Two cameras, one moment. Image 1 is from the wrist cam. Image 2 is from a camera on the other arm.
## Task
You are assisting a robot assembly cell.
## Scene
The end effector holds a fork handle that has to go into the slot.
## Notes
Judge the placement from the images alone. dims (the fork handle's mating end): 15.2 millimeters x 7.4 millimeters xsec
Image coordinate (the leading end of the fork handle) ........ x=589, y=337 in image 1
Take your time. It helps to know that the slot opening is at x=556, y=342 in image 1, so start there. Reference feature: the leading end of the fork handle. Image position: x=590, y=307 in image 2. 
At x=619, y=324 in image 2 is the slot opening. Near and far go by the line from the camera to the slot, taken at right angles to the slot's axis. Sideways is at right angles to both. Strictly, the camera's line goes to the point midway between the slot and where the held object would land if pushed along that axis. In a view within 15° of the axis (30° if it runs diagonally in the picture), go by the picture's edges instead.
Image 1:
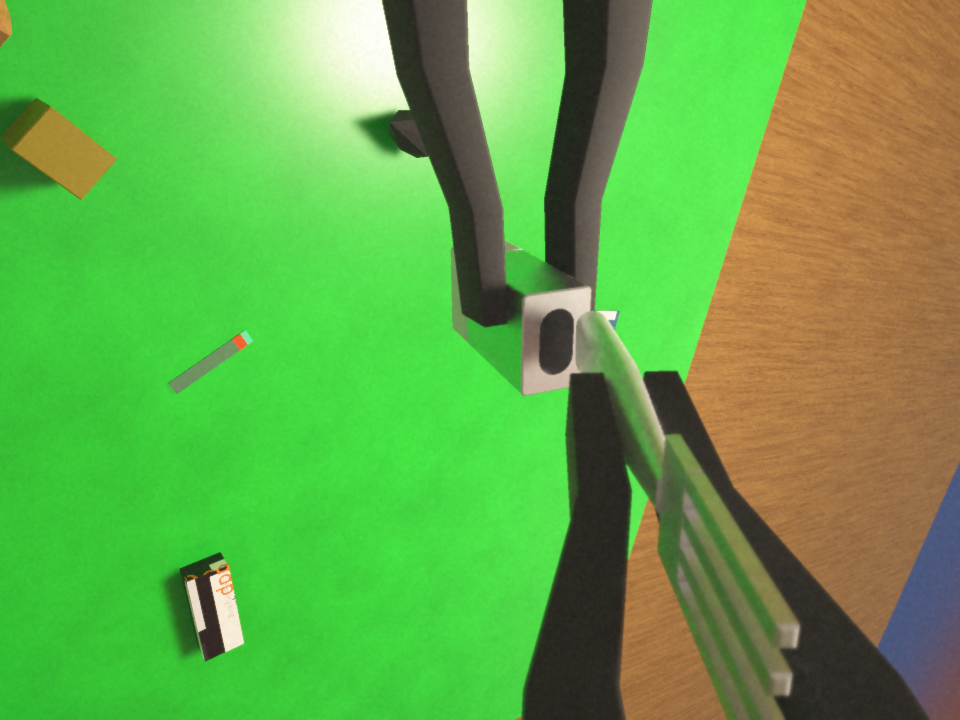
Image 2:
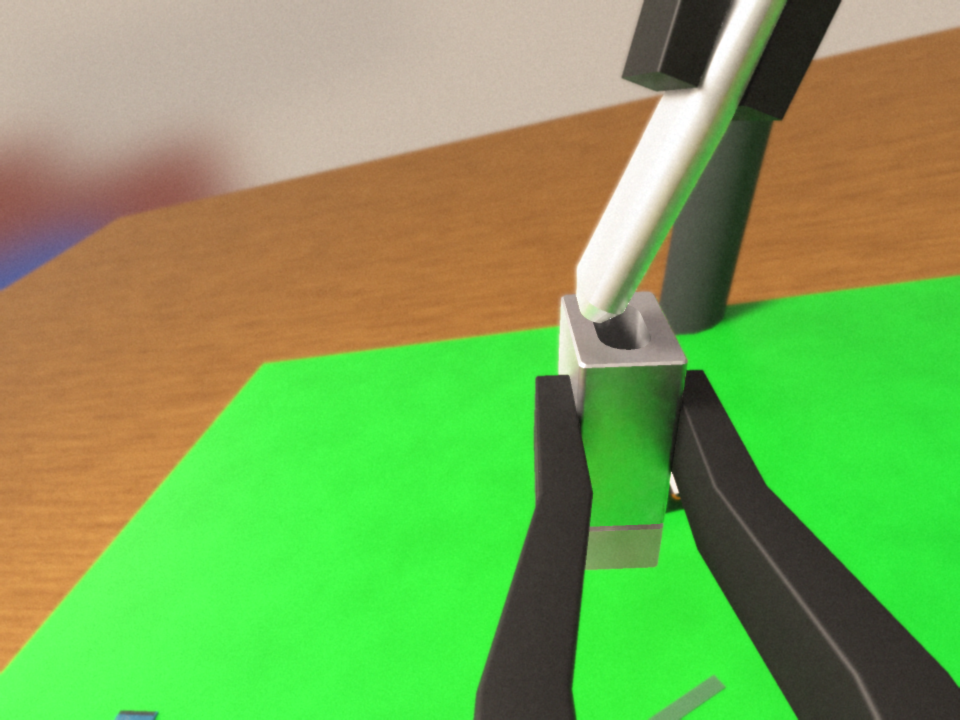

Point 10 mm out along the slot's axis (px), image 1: x=577, y=357
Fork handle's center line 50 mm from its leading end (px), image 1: x=635, y=429
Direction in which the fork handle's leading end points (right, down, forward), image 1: [-0.01, -0.33, 0.94]
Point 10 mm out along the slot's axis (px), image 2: x=624, y=273
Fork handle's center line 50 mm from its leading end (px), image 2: x=750, y=5
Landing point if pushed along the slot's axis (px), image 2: x=588, y=332
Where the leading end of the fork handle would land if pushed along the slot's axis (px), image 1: x=578, y=330
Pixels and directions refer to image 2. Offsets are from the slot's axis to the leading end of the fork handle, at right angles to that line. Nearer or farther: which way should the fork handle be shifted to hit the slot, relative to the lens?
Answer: Farther
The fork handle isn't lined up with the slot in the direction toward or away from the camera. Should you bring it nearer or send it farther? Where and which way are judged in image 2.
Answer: Farther
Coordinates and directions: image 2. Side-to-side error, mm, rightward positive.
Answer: -5.3 mm
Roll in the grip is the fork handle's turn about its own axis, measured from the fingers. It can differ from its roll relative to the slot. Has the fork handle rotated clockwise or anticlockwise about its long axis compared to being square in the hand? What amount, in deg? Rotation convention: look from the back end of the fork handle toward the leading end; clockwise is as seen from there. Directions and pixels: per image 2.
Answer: 0 degrees
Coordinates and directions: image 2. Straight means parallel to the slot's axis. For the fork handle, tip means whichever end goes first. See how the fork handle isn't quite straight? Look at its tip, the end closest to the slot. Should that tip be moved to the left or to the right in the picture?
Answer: Right
